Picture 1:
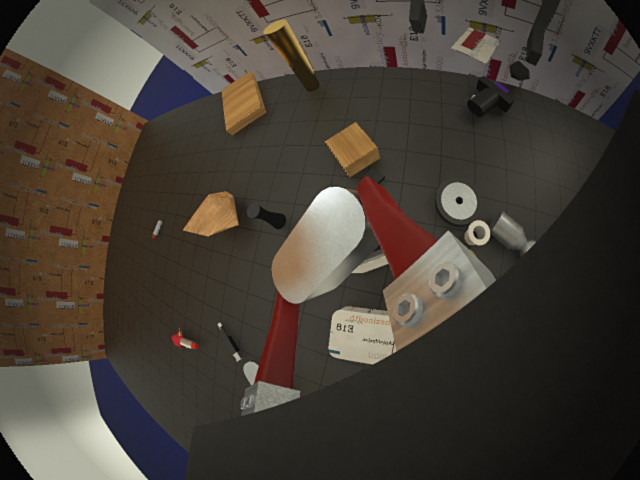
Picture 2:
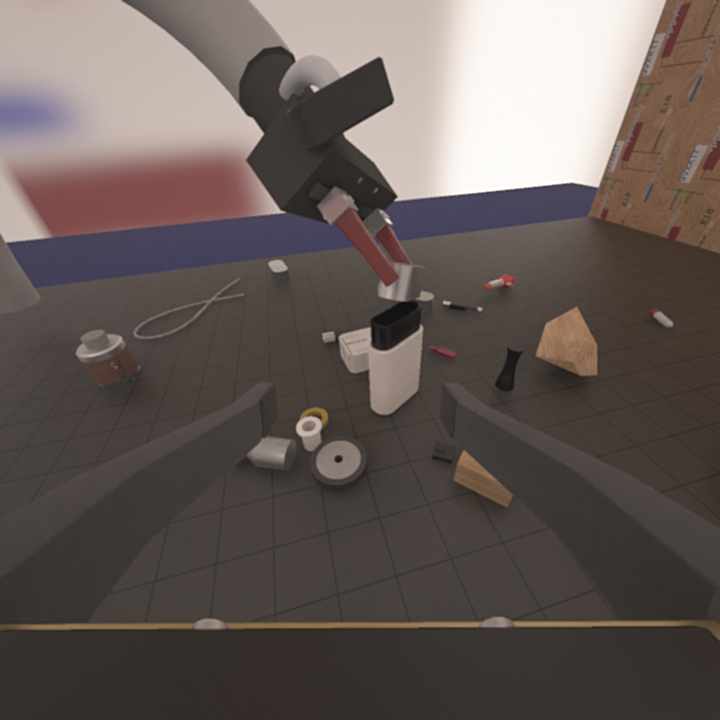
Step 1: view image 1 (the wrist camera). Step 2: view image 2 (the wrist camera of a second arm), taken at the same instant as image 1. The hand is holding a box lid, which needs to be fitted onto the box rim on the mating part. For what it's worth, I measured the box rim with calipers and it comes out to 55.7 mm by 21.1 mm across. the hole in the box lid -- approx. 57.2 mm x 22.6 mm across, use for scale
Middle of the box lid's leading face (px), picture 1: (343, 245)
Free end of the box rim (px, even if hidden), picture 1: (358, 237)
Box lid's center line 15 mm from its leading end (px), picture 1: (325, 248)
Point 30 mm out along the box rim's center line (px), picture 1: (345, 226)
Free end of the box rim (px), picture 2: (396, 312)
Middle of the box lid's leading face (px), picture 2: (399, 296)
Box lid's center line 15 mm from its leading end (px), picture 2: (402, 278)
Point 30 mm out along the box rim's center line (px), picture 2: (397, 279)
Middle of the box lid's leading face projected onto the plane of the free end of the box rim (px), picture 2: (399, 308)
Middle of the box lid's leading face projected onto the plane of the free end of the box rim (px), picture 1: (348, 248)
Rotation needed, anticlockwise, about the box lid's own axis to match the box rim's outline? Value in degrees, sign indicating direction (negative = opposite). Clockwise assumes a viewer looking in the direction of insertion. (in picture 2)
-20
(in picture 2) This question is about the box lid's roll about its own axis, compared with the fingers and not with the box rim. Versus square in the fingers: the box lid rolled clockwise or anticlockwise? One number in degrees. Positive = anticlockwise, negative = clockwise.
0
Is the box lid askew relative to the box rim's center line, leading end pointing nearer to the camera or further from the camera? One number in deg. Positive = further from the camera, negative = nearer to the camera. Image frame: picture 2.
-20
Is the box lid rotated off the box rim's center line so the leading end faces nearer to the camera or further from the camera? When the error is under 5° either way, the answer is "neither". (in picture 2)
Nearer
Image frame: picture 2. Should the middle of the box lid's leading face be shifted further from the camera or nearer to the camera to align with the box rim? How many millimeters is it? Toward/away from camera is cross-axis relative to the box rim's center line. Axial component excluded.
8 mm nearer
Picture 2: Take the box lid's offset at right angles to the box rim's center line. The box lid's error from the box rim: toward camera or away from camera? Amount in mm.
Away from camera, 8 mm.
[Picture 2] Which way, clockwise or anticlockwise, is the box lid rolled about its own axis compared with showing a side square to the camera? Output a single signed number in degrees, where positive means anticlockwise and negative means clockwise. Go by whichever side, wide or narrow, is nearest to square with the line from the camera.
-15
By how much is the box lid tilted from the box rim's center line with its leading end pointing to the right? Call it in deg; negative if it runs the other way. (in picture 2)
-9
